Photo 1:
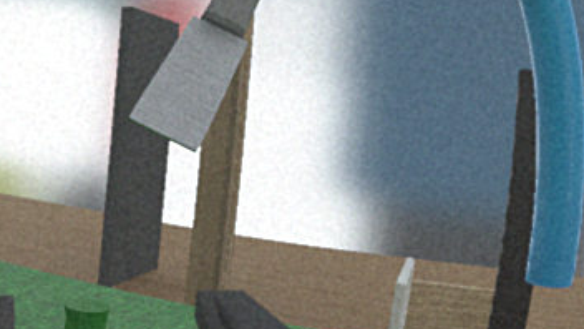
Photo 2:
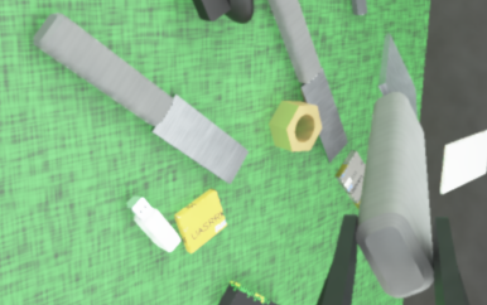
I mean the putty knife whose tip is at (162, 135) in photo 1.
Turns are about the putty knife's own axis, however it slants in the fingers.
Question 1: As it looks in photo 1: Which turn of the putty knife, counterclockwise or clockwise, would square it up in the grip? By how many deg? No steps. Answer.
26 degrees counterclockwise
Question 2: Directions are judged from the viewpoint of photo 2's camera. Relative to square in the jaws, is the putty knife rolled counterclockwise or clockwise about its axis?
Counterclockwise
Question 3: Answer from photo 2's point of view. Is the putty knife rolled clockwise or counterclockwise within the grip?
Counterclockwise
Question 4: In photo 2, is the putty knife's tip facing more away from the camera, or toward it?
Away
